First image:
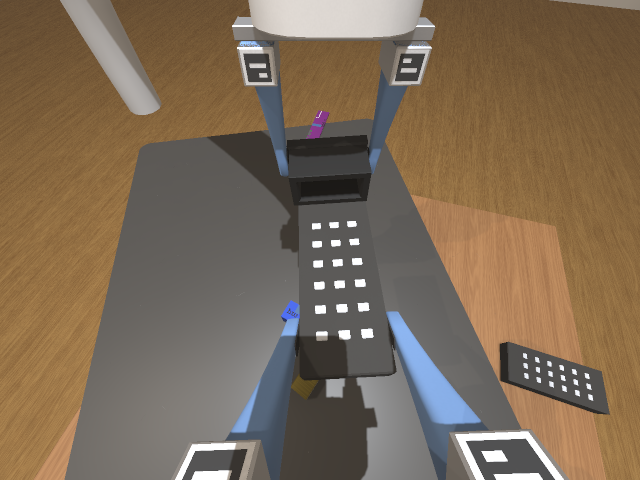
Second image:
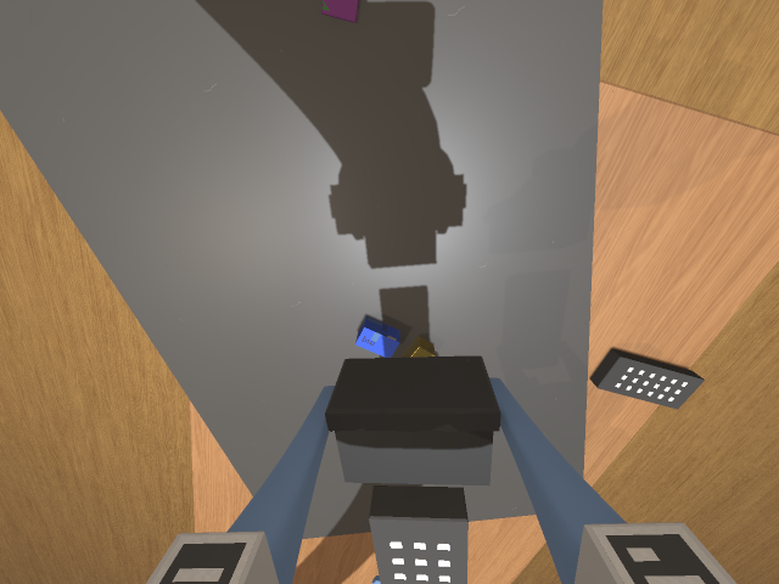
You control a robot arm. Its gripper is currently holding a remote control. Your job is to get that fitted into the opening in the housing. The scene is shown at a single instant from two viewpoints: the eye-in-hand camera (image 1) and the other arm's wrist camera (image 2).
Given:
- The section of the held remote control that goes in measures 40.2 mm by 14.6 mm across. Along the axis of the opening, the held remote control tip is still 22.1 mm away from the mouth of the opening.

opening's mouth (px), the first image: (330, 190)
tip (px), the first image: (331, 210)
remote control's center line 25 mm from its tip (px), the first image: (335, 244)
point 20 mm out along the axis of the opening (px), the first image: (332, 213)
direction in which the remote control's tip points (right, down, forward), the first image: [-0.05, -0.85, 0.52]
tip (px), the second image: (417, 501)
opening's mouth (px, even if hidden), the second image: (415, 452)
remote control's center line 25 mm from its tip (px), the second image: (420, 537)
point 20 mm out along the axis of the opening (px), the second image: (418, 485)
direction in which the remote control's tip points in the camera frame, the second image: [-0.09, -0.91, -0.40]
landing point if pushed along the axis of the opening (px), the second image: (415, 465)
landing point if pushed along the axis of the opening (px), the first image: (329, 184)

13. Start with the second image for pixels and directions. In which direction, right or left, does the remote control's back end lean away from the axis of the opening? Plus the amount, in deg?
0°

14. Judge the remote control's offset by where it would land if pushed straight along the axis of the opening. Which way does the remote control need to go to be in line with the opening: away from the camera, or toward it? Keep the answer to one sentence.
It needs to go away from the camera.

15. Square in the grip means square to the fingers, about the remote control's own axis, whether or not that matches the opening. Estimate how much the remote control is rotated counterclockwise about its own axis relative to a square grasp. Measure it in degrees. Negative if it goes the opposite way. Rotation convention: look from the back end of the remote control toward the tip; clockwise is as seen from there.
-3
